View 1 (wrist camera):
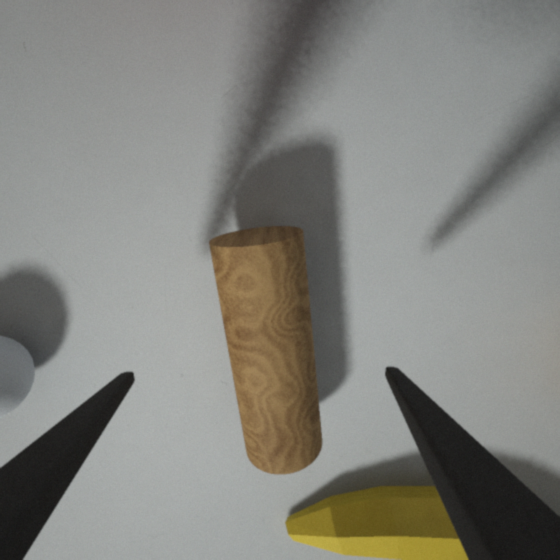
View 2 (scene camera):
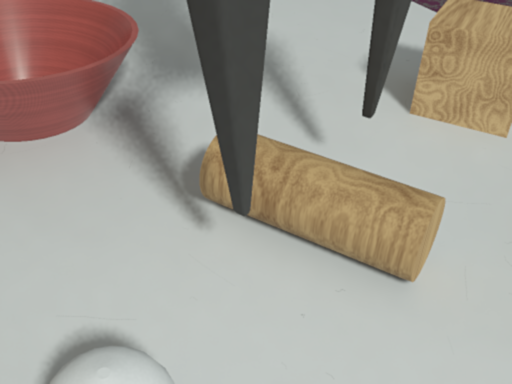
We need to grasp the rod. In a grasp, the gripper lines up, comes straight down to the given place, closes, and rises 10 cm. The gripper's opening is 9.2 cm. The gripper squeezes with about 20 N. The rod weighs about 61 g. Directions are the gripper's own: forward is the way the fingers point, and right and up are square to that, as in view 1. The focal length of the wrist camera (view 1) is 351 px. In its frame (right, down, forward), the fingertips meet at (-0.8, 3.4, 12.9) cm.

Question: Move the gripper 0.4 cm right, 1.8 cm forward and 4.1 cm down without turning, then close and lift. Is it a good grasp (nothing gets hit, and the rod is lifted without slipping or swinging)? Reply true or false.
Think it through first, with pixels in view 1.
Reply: Open fingertips: (173, 432) and (377, 428)
Their height above the table: 2.2 cm
Way in: clear.
The fingers overlap it by 1.5 cm from their tips.
Width at the pads: 3.4 cm
Once gripped, the pads press on it about 15° from head-on.
Weight: about 61 g
Center of mass: (271, 349), 4.0 cm horizontally from the middle of where it's gripped
The pads can hold that.
Answer: true

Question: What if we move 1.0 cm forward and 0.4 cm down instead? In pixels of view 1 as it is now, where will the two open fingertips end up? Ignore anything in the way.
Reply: (145, 370) and (377, 365)

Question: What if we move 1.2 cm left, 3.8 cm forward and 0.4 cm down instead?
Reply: (142, 338) and (336, 334)

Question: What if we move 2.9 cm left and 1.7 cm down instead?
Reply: (64, 415) and (304, 411)
